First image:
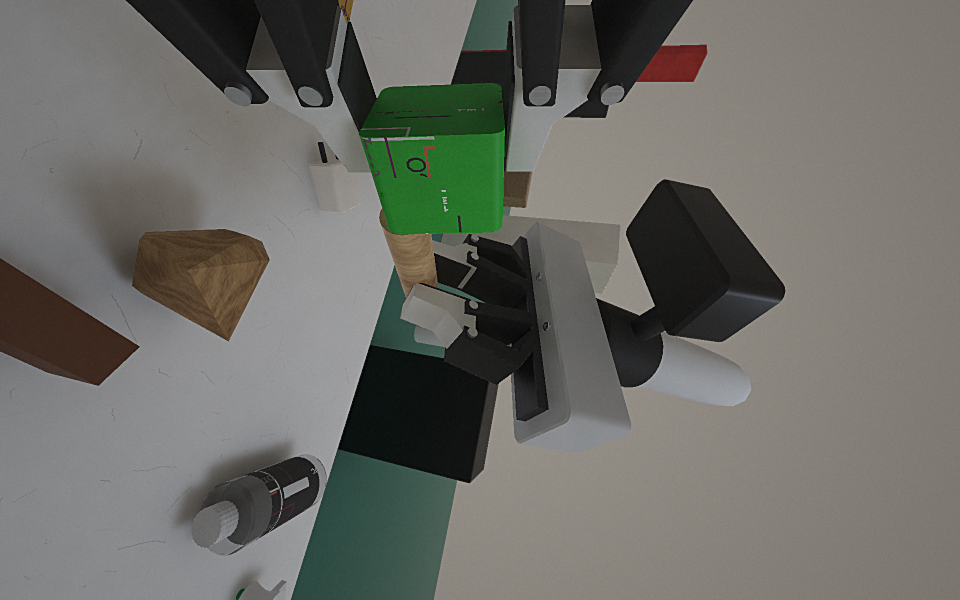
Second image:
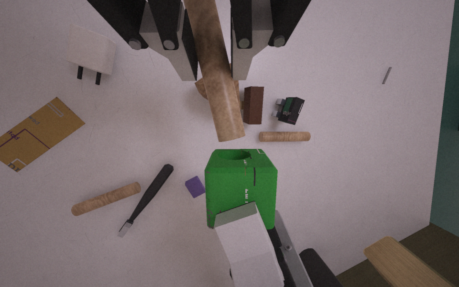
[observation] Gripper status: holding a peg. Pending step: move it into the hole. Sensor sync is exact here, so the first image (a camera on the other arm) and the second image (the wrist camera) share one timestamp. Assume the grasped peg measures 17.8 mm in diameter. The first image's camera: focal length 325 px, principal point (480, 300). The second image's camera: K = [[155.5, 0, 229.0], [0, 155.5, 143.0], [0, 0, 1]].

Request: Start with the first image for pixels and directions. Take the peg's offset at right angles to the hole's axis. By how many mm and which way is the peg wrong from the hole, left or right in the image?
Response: 13.1 mm left
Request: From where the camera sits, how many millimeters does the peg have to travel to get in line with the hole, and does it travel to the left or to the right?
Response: 13.1 mm, to the right
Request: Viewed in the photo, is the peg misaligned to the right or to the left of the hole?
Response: Left
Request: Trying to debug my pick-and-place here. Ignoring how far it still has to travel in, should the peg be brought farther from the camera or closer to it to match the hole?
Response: Closer
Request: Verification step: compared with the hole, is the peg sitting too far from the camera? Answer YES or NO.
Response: YES
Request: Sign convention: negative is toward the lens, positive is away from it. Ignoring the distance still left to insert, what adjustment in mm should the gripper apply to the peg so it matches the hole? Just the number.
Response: -4.5
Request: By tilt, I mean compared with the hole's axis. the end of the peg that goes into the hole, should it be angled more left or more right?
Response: left
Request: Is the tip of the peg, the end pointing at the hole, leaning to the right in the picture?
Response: Yes
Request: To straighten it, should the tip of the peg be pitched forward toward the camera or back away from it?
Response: The tip should be pitched back away from the camera.
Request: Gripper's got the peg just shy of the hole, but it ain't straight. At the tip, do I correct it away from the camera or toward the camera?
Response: Away
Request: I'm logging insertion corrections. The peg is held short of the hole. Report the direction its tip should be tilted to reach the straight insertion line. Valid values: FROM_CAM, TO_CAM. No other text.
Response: FROM_CAM
